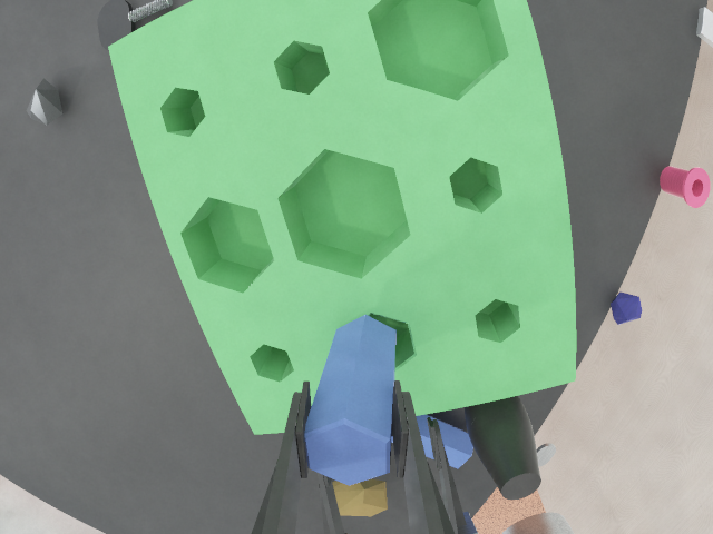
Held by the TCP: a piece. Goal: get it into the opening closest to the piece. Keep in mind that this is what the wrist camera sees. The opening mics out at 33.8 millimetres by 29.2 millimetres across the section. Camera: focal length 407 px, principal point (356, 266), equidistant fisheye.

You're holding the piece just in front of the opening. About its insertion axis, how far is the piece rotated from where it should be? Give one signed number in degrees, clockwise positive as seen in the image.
+12.9°

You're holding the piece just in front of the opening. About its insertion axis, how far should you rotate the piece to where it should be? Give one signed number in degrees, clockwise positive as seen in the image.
-12.9°

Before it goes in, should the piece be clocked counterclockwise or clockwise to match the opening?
counterclockwise

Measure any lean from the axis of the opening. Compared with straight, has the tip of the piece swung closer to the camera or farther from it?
farther

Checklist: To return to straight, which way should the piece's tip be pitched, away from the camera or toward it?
The tip should be pitched 1.7° toward the camera.

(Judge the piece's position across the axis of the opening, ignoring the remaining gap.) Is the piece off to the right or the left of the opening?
It's off to the left.

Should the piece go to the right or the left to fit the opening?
It should go to the right.

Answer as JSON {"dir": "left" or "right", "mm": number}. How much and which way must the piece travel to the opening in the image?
{"dir": "right", "mm": 6.5}
